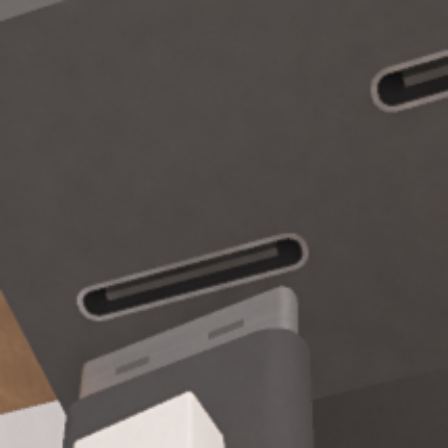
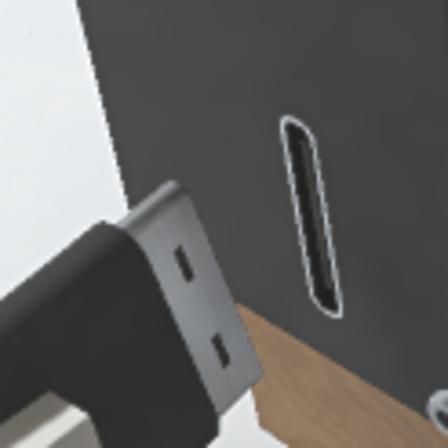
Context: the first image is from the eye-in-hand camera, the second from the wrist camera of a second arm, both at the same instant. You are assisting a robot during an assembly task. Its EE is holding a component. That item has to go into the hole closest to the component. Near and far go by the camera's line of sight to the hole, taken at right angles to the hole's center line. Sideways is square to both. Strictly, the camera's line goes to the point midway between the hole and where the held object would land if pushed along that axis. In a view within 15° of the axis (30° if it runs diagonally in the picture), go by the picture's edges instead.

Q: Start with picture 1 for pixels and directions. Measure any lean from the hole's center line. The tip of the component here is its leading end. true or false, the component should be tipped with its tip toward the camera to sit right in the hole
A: false

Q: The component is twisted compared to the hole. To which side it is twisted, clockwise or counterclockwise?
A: Counterclockwise

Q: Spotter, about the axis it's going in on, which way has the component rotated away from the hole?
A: Counterclockwise

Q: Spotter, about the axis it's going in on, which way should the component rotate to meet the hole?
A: Clockwise

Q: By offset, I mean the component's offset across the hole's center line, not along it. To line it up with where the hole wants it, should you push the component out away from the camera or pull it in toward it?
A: Push out

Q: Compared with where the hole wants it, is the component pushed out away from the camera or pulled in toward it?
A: Pulled in

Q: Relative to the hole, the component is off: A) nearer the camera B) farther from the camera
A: A

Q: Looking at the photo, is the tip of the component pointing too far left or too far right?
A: It's pointing too far right.
